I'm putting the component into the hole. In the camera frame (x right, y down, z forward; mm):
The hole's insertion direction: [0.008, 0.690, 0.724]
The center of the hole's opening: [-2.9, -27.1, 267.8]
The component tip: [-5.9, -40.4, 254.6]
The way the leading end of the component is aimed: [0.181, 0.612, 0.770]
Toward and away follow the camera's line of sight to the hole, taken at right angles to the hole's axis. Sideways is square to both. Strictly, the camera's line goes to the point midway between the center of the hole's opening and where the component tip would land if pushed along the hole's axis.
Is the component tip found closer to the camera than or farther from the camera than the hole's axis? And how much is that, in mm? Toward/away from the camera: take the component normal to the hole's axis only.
1 mm farther
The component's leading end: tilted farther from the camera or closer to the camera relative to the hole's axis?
Farther
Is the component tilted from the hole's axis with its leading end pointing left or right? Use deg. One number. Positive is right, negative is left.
10
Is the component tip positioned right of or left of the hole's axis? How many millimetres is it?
3 mm left
